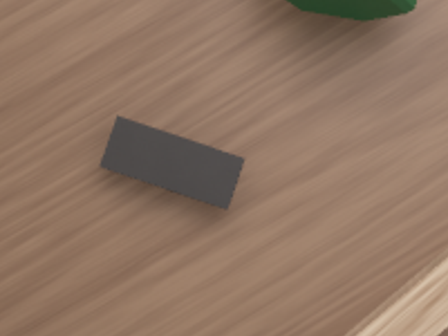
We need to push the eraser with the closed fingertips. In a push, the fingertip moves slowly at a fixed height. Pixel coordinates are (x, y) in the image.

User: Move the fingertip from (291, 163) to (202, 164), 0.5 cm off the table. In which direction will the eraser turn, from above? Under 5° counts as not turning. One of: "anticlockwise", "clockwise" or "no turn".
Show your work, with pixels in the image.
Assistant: In the image, it goes mostly left.
The center of mass is at (173, 163).
The push's line passes through the center of mass.
Pushing left, through the center of mass, slides it with almost no turn.
Answer: no turn
